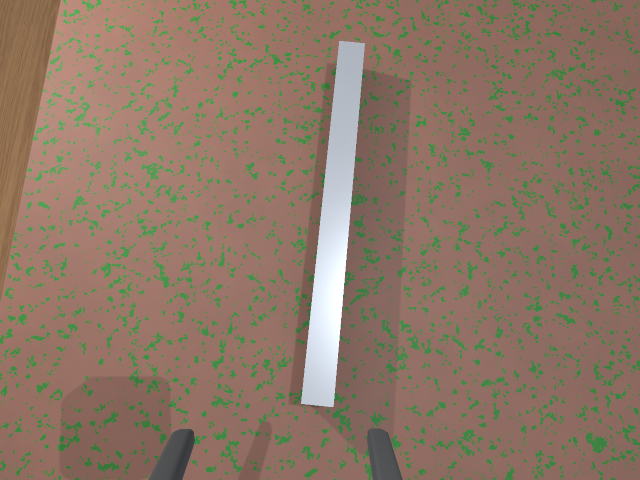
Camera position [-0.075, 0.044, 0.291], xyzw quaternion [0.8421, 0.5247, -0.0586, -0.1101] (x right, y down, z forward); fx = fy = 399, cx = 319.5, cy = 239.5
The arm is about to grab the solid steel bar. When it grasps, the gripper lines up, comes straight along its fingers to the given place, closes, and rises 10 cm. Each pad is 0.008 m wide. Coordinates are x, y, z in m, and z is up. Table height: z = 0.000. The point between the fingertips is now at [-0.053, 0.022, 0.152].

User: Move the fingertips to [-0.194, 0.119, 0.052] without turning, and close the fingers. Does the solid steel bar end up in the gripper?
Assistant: No.
